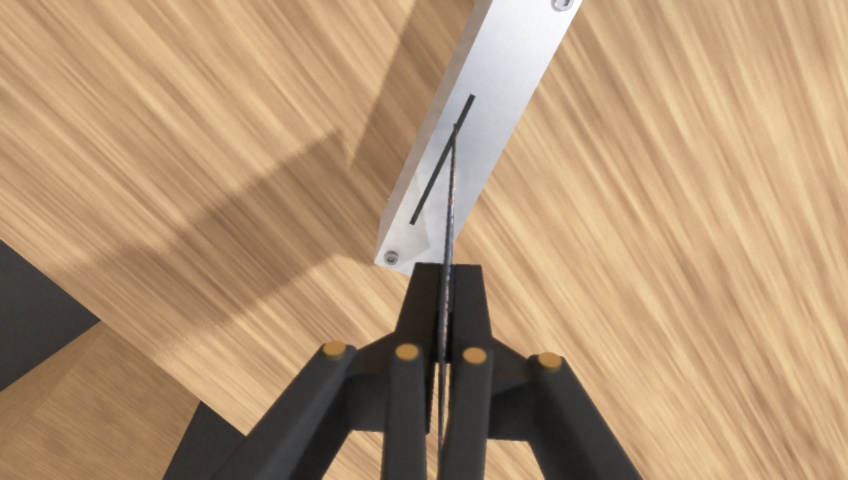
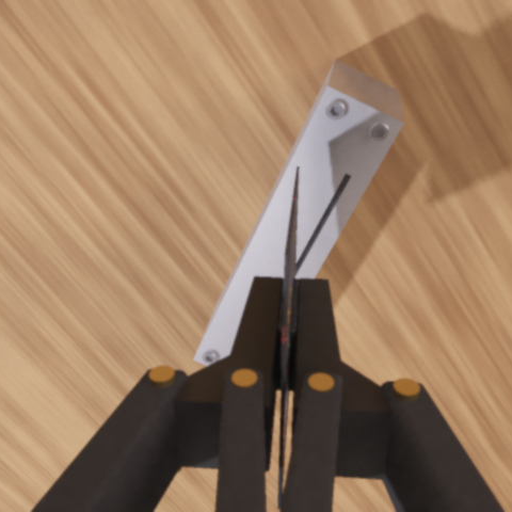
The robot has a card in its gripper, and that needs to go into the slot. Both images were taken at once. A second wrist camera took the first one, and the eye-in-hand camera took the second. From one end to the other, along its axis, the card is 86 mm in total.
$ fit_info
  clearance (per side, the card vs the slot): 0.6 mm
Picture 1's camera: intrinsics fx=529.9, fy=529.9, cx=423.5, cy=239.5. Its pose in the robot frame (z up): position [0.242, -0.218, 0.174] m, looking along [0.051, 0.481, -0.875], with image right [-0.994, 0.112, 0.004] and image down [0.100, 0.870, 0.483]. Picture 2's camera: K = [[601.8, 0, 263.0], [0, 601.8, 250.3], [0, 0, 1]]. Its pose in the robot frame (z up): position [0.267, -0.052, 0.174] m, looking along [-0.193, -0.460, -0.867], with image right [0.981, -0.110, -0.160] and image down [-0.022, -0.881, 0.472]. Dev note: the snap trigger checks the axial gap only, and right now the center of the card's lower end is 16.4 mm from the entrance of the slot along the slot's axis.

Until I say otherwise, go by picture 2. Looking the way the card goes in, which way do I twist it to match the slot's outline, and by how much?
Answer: Clockwise, 24°
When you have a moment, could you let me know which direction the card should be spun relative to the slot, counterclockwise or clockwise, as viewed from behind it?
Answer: Clockwise
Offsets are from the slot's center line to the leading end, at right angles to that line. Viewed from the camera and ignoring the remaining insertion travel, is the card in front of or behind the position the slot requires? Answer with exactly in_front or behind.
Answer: in_front
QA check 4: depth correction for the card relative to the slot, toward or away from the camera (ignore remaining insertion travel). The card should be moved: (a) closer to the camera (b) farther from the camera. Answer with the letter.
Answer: b
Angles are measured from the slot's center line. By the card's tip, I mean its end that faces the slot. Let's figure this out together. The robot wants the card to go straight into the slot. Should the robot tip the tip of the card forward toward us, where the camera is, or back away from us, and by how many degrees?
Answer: Forward toward us, 11 degrees.
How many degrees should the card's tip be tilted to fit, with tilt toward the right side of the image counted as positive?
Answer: 3°
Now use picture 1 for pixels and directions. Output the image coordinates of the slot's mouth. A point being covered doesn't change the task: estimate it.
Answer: (440, 163)
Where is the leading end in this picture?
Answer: (453, 193)
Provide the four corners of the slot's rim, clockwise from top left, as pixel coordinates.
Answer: (469, 94), (475, 96), (414, 225), (409, 223)
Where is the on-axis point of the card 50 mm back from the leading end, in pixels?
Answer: (447, 296)
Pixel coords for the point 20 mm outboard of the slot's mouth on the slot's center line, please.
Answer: (442, 184)
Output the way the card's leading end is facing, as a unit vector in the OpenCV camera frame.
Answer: [0.08, -0.63, 0.77]
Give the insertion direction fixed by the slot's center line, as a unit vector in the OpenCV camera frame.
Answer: [0.00, -0.48, 0.88]
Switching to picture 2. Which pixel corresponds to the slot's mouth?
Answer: (311, 241)
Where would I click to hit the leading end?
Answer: (295, 249)
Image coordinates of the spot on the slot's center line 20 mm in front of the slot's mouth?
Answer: (306, 269)
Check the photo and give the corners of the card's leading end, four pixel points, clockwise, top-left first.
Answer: (296, 170), (299, 170), (294, 322), (291, 322)
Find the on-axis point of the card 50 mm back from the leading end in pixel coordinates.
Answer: (289, 313)
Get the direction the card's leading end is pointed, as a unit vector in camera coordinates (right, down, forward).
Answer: [0.08, -0.31, 0.95]
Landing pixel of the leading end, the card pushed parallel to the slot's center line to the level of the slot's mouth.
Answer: (300, 227)
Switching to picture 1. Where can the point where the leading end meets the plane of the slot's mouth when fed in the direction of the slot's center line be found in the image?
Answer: (451, 176)
